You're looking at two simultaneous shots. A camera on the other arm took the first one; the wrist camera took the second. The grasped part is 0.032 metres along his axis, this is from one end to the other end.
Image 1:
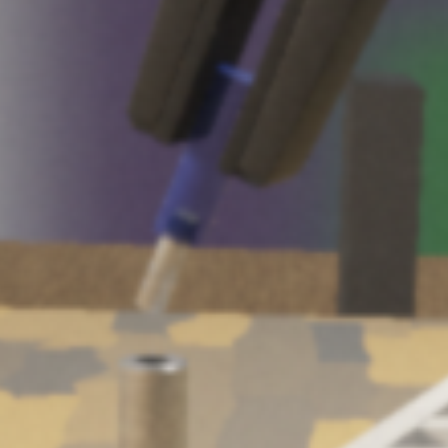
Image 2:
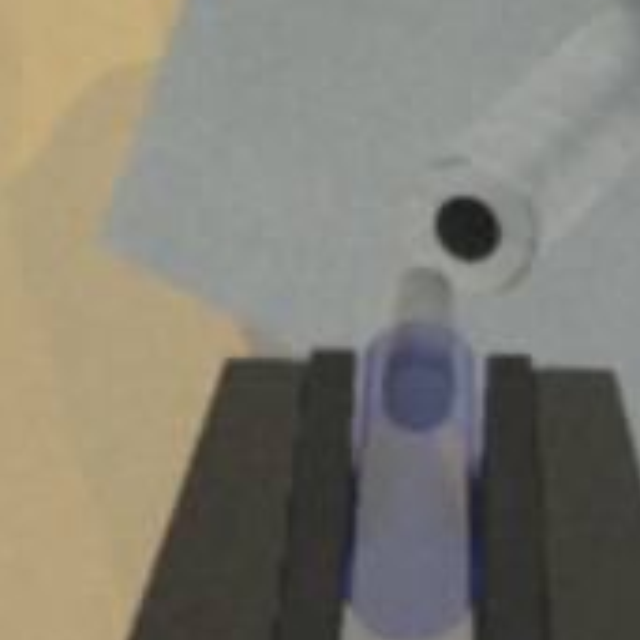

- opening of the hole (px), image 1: (152, 360)
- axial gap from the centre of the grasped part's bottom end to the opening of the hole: 7.1 mm
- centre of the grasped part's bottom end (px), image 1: (149, 307)
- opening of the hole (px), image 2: (467, 228)
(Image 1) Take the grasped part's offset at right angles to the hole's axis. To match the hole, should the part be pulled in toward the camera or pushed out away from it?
Pushed out
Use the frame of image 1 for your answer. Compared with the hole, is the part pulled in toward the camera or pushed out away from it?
Pulled in
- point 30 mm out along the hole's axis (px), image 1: (155, 123)
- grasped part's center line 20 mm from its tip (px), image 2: (415, 464)
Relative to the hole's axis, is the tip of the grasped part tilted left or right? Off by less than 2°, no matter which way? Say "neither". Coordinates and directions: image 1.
left
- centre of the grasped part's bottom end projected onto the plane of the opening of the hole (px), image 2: (467, 250)
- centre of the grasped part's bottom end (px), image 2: (421, 296)
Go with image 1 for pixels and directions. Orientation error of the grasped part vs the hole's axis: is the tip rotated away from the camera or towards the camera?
away
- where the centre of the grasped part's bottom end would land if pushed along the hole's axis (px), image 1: (149, 362)
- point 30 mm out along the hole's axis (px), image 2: (244, 446)
